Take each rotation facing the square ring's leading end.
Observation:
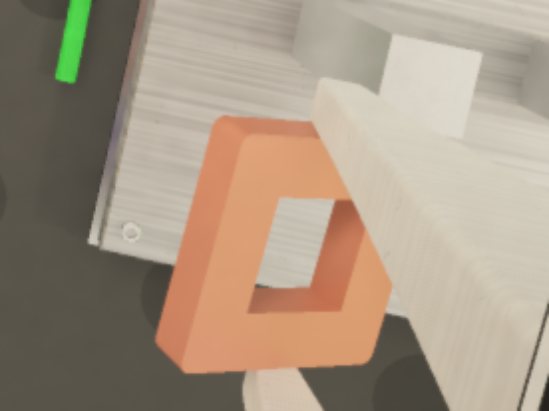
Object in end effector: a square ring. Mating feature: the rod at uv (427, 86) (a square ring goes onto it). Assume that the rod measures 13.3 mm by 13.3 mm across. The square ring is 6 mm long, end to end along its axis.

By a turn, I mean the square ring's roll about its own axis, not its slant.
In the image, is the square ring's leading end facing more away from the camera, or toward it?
away
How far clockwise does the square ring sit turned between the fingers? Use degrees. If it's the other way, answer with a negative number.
0
